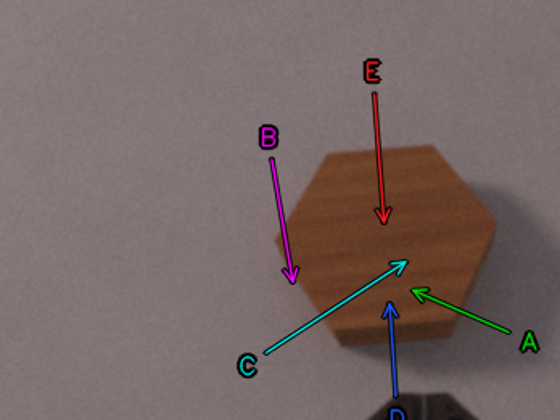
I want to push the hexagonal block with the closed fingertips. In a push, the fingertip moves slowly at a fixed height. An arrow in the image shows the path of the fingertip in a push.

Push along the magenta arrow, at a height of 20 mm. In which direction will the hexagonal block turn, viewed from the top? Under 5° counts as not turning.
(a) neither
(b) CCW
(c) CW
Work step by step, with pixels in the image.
The push goes from (271, 159) to (292, 281).
In the image, it goes mostly down.
The center of mass is at (387, 243). Projected to the push's height, it's at (387, 235).
The push's line passes left of the center of mass.
Pushing down, left of the center of mass, turns it counterclockwise.
Answer: b
